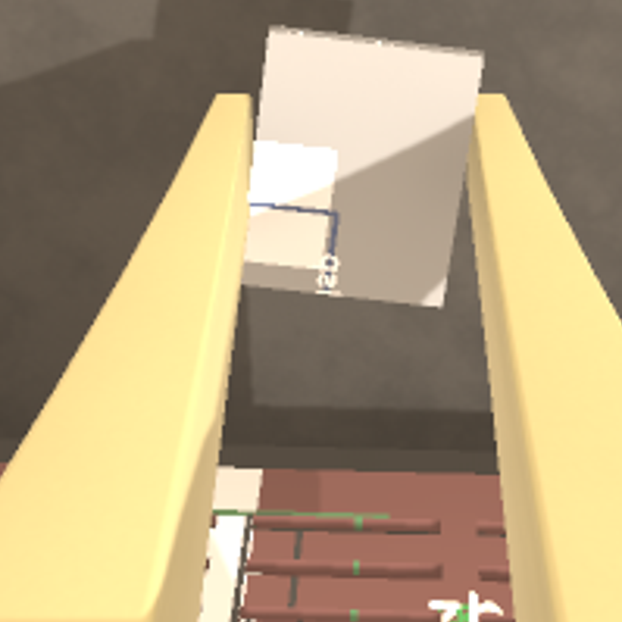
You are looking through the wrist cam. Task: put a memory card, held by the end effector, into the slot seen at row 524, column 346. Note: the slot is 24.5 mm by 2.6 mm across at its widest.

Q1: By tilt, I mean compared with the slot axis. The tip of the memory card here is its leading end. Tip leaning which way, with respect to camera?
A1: Toward the camera.
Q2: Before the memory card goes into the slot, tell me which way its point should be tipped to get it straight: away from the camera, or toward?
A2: Away
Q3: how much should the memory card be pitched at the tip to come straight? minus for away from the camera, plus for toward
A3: -3°
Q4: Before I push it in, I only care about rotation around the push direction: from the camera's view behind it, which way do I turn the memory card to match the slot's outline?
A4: Clockwise
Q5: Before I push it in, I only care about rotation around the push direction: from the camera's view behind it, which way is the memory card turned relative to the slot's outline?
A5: Counterclockwise
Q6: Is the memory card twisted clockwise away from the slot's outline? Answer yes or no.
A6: No
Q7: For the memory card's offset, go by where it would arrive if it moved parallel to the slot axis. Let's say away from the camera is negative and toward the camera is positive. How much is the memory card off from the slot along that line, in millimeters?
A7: +3.8 mm
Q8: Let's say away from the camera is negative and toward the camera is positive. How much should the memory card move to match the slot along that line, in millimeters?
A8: -3.8 mm
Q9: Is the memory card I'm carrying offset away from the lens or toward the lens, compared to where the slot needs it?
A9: It's offset toward the lens.
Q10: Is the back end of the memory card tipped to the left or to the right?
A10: right
